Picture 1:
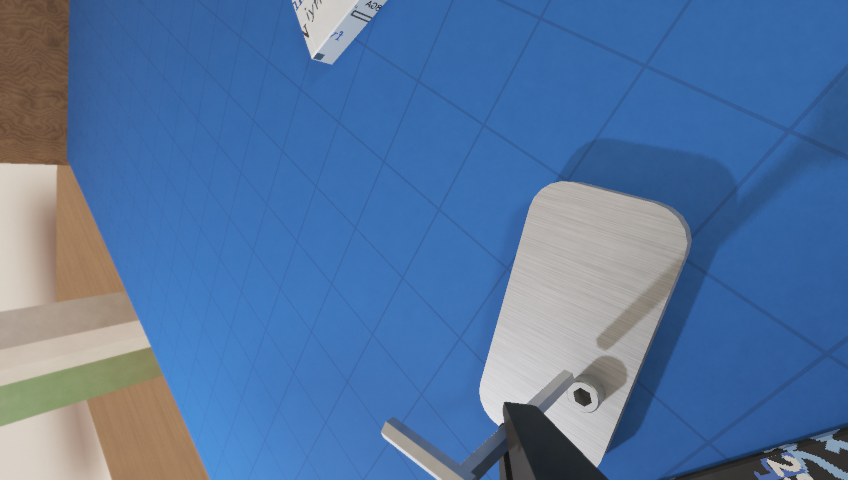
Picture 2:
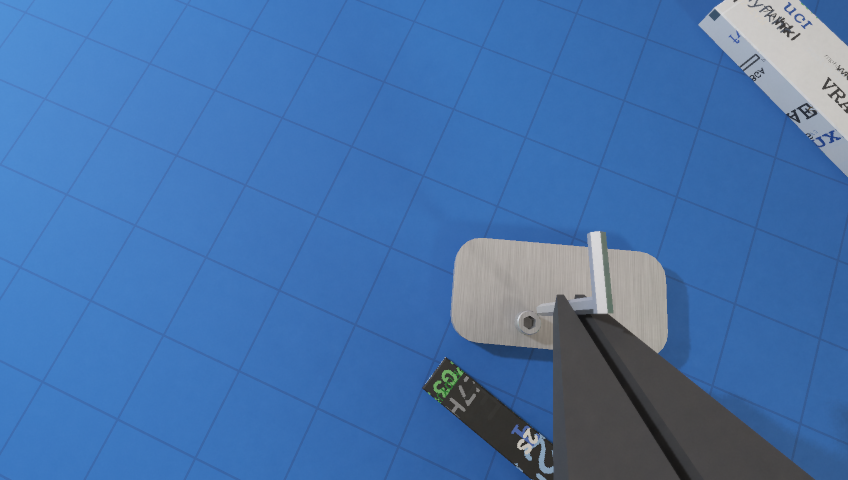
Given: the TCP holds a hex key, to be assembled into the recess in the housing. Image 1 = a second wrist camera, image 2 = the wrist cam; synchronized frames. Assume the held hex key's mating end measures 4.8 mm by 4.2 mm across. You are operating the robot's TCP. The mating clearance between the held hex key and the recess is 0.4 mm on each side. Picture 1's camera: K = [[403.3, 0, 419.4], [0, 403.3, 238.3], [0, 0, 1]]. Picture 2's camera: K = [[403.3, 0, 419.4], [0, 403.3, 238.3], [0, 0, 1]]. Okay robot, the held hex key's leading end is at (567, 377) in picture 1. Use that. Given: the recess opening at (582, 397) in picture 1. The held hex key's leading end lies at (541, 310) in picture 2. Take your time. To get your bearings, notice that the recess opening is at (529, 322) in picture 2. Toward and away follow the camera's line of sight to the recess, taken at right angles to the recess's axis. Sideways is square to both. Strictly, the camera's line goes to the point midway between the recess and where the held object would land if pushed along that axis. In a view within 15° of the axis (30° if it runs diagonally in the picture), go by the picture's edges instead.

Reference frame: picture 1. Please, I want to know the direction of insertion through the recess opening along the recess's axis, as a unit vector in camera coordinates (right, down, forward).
[0.65, -0.10, 0.76]

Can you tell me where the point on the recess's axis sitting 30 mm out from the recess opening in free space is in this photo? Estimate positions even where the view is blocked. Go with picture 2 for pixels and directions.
(553, 322)

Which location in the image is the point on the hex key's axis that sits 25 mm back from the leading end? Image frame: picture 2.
(563, 307)

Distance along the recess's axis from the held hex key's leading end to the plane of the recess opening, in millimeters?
1.5 mm

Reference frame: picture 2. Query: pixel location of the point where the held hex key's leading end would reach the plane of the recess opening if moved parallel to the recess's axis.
(540, 310)

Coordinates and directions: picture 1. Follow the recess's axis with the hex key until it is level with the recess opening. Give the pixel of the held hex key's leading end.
(569, 375)

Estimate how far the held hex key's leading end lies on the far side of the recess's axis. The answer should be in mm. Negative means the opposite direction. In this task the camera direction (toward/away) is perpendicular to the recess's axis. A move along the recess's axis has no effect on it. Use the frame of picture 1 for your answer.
-2.4

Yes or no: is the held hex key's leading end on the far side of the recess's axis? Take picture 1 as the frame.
no

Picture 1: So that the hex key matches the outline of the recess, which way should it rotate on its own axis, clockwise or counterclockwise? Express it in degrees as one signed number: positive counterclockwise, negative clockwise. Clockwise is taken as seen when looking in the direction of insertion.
-5

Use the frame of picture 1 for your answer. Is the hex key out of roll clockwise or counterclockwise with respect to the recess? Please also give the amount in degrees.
5 deg counterclockwise

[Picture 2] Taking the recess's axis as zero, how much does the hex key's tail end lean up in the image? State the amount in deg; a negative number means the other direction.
0
